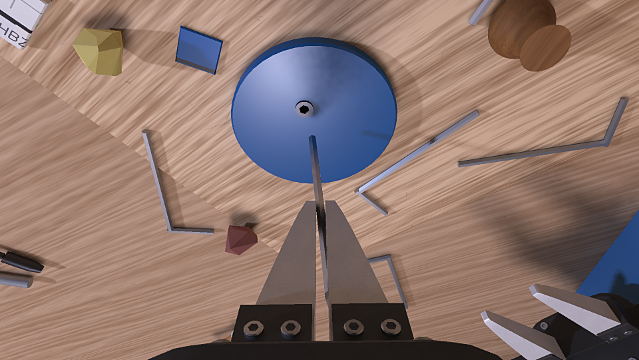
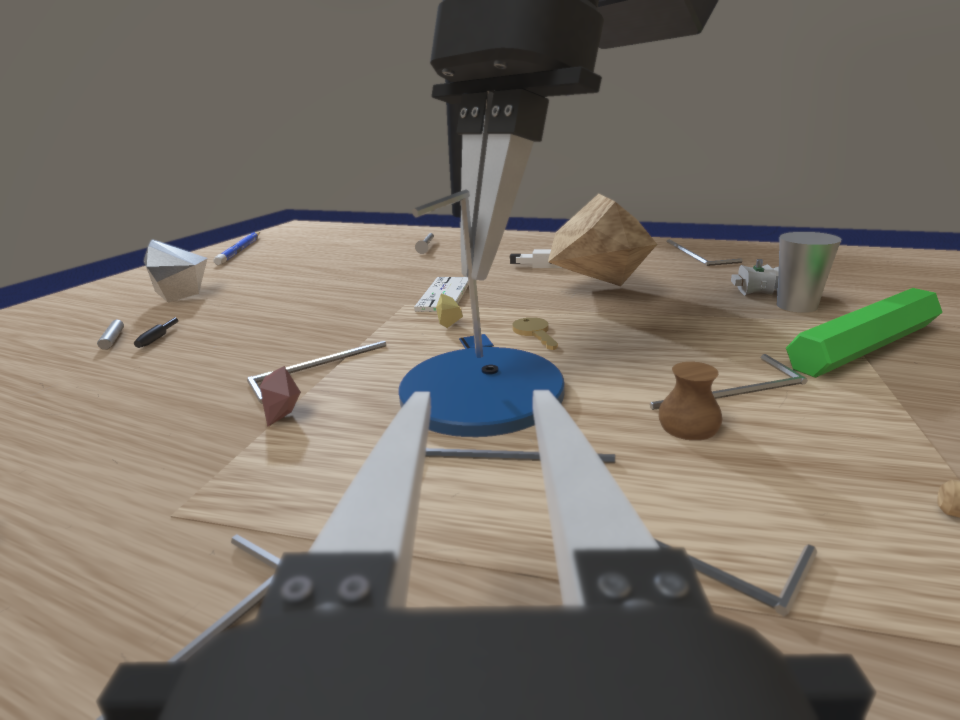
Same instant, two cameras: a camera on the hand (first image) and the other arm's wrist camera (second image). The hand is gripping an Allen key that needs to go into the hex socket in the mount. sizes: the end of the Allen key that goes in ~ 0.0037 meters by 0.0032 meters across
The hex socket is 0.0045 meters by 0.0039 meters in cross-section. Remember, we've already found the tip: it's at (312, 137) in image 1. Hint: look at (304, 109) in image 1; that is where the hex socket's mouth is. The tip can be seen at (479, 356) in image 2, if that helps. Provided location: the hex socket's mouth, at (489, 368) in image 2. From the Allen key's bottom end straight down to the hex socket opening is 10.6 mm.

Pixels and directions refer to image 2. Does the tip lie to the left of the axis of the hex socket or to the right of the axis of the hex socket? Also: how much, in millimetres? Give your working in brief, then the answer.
Tip at (479, 356), hex socket at (489, 368)
Gap along the axis ≈ 10.6 mm
Pushed straight in, it lands at (480, 375)
Its miss has a component of 9.4 px to the left
Scale that way ≈ 1.98 px/mm
Offset = 9.4 / 1.98 = 4.7 mm
Final answer: 4.7 mm left
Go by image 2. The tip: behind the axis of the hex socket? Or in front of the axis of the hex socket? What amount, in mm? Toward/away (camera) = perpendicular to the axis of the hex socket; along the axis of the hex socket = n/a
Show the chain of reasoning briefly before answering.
Image 2: tip at (479, 356), hex socket at (489, 368)
Image 1: tip at (312, 137), hex socket at (304, 109)
Let g be the gap along the axis, d the offset away from image 2's camera, and s the offset to the right in image 2
s ≈ -4.8 mm
In image 2 it looks 6.0 mm out along the axis: 0.9 g + 0.44 d = 6.0
In image 1 it looks 3.8 mm across the axis (right is positive): -0.82 d + 0.57 s = 3.8
Solving: g = 10.6 mm, d = -8.0 mm
Final answer: 8.0 mm in front
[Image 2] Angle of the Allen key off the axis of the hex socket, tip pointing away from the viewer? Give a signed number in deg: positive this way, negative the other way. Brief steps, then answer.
If it were straight, the Allen key would be seen about 65° from end-on
It's seen about 59° from end-on
Its back end leans 65 - 59 = 6° toward the viewer, so its tip points away from the viewer
Final answer: 6
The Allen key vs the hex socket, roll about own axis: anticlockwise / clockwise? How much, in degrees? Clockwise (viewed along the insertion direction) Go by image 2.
Hard to tell from this view: probably between 17° clockwise and 16° anticlockwise. I'd look again from closer, or from another side.
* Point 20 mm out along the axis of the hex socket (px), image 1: (304, 134)
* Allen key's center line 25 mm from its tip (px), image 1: (316, 176)
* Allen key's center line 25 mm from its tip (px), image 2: (475, 310)
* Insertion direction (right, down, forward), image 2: [0.06, 0.90, 0.43]
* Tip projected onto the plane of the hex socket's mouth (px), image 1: (311, 124)
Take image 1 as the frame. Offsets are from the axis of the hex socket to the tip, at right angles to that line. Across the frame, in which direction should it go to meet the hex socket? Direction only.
left
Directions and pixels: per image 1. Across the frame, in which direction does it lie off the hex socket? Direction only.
right
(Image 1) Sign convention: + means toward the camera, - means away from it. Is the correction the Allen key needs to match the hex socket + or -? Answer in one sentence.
The correction is +.
